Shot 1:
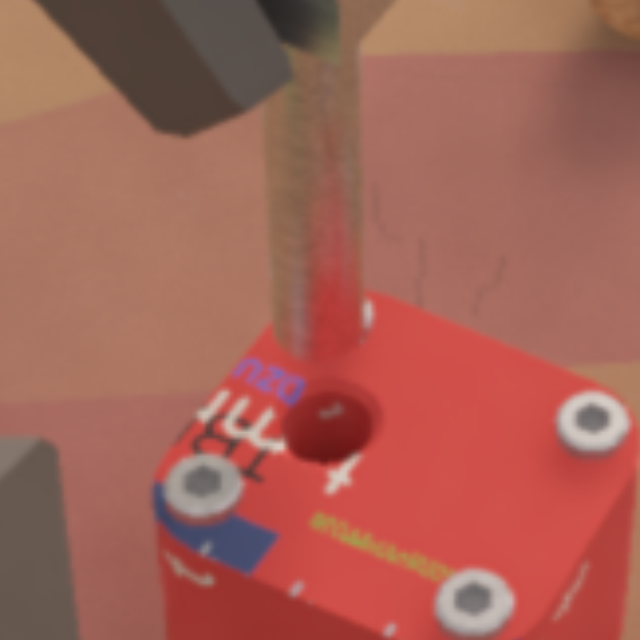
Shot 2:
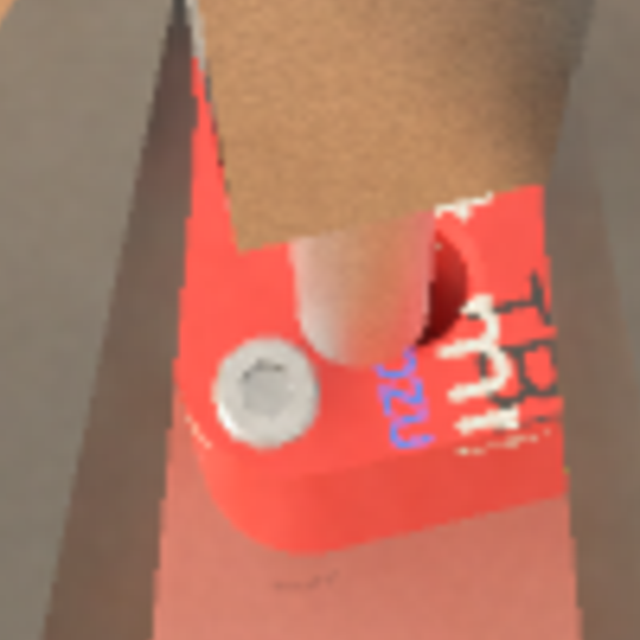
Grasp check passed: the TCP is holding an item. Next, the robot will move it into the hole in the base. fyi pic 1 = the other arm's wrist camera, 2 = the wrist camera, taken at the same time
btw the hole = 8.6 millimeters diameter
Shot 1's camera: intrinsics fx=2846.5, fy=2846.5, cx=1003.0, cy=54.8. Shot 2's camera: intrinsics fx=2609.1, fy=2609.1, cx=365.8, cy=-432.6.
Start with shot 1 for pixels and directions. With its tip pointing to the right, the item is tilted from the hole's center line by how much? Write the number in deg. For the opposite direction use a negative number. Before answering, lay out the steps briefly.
Tip at (319, 331)
30 mm back along its center line: (311, 103)
If it were straight, that would be at (311, 103)
The difference has a component of 0.0 px to the right
At about 12.22 px/mm, that's 0.0 / 12.22 = 0.0 mm
Its top leans asin(0.0 / 30) = 0° that way
So: 0
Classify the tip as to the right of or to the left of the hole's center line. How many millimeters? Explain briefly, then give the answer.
Tip at (319, 331), hole at (326, 421)
Gap along the axis ≈ 7.8 mm
Pushed straight in, it lands at (320, 384)
Its miss has a component of 4.7 px to the left
Scale that way ≈ 11.08 px/mm
Offset = 4.7 / 11.08 = 0.4 mm
So: 0.4 mm left
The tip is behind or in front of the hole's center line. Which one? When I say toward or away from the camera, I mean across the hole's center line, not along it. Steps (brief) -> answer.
Shot 1: tip at (319, 331), hole at (326, 421)
Shot 2: tip at (362, 303), hole at (405, 281)
Let g be the gap along the axis, d the offset away from shot 1's camera, and s the offset to the right in shot 1
s ≈ -0.4 mm
In shot 1 it looks 8.3 mm out along the axis: 0.61 g + 0.79 d = 8.3
In shot 2 it looks -1.5 mm out along the axis: 0.25 g - 0.73 d + 0.64 s = -1.5
Solving: g = 7.9 mm, d = 4.4 mm
So: Behind
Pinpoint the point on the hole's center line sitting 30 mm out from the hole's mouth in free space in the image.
(319, 204)
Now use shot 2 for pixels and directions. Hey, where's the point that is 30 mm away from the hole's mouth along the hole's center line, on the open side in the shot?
(412, 140)
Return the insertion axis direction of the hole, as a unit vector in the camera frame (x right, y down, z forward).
[0.00, 0.50, 0.87]
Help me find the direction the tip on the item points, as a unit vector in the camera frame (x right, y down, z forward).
[0.00, 0.50, 0.87]
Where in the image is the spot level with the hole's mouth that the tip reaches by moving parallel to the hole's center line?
(362, 334)
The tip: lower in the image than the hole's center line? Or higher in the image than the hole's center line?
Lower
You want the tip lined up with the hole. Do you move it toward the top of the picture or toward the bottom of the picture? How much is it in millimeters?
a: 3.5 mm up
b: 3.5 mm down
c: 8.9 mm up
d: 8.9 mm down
a
